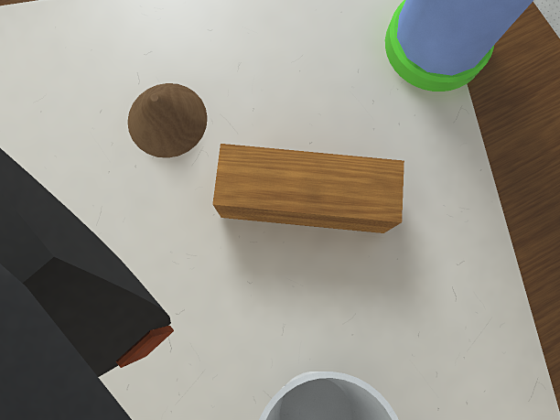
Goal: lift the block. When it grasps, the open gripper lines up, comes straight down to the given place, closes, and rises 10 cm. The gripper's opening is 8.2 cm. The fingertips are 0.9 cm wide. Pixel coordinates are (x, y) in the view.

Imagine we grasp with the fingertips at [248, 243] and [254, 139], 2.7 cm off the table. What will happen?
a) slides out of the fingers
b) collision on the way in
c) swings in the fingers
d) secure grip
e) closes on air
d
